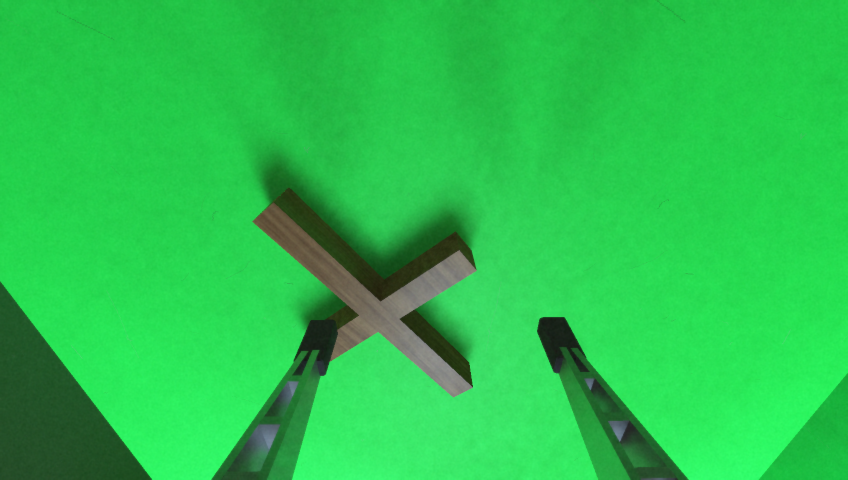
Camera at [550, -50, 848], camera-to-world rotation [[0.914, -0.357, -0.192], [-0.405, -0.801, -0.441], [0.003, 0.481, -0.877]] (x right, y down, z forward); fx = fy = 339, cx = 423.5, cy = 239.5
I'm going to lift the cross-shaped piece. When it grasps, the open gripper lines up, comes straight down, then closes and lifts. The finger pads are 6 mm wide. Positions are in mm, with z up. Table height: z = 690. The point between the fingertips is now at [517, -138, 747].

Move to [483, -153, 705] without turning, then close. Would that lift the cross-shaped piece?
Yes.
